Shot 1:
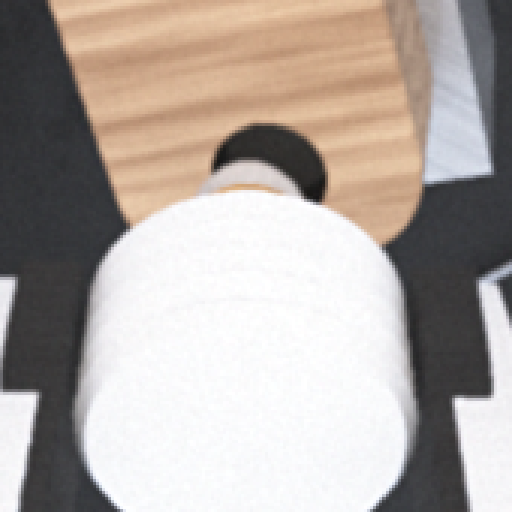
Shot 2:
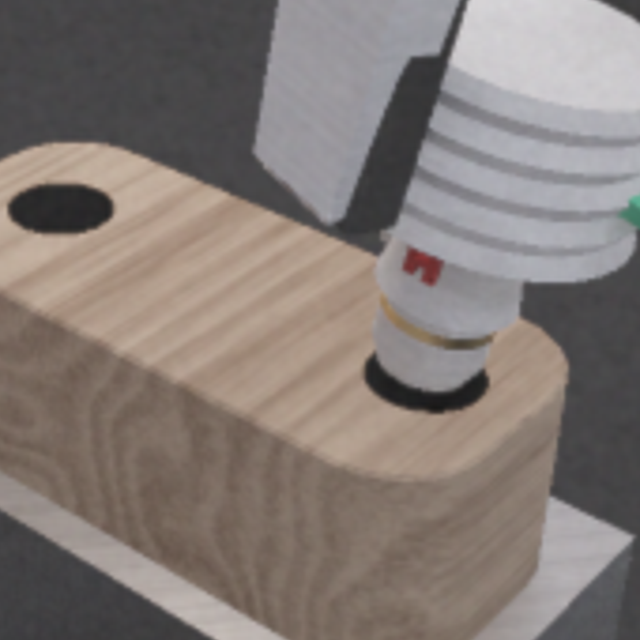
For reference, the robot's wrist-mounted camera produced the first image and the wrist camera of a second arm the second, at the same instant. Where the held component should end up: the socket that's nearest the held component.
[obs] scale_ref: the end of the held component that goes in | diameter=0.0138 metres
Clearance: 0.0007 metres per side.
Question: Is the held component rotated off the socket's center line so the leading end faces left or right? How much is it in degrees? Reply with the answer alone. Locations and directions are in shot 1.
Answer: 10.3° left

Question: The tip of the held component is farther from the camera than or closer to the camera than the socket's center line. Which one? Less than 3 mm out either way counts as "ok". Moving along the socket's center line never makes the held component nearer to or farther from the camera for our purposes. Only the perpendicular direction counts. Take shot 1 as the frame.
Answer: ok

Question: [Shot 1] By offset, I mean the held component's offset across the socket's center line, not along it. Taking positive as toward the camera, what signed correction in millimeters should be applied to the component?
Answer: +1.7 mm

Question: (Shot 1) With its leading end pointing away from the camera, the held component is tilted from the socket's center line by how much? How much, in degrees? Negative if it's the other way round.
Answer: -4.5

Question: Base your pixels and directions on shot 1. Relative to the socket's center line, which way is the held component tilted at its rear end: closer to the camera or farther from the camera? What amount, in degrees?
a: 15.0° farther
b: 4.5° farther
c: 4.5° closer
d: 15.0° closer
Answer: b
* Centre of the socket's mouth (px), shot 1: (269, 176)
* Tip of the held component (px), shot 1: (248, 196)
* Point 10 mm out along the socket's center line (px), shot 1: (256, 214)
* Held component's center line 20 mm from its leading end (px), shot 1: (247, 298)
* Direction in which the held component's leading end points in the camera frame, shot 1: [0.00, -0.68, 0.74]
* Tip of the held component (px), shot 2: (421, 362)
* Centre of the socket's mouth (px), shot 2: (425, 375)
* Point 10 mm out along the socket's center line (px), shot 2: (432, 306)
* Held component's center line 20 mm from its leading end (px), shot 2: (470, 220)
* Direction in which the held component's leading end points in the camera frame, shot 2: [-0.21, 0.84, 0.50]
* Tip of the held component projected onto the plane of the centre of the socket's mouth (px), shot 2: (419, 386)
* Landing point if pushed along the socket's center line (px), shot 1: (252, 184)
